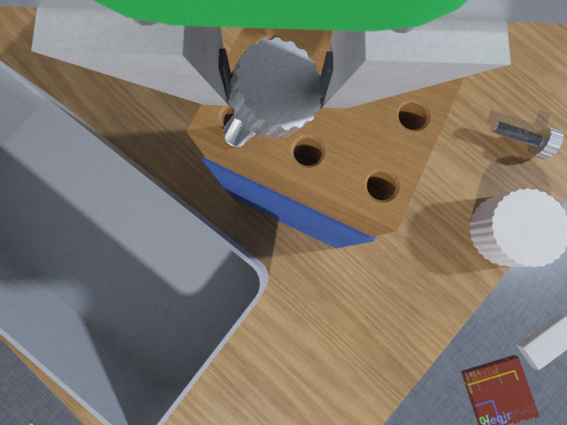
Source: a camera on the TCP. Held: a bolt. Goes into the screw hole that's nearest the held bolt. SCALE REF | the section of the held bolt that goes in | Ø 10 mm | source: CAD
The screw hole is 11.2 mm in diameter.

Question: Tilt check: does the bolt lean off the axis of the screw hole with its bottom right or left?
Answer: left
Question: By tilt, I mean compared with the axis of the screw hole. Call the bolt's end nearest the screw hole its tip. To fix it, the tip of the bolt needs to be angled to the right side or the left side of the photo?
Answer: It needs to be angled to the right side.
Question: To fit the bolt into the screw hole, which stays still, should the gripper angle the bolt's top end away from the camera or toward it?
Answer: Angle the top end 10 degrees away from the camera.
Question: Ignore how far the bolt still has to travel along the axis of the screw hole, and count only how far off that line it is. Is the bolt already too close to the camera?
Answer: Yes
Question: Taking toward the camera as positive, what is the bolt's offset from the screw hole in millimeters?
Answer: 7 mm
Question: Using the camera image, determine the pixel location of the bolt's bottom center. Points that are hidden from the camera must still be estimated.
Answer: [235, 134]
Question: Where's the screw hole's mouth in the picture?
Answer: [235, 117]
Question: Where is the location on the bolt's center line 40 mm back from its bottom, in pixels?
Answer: [272, 94]
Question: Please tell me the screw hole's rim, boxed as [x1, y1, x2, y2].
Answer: [221, 103, 249, 130]
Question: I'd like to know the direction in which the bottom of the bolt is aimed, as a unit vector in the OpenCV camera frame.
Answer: [-0.38, 0.07, 0.92]
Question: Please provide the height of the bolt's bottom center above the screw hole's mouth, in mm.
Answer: 2 mm
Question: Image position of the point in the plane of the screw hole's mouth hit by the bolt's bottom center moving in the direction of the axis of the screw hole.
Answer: [236, 136]
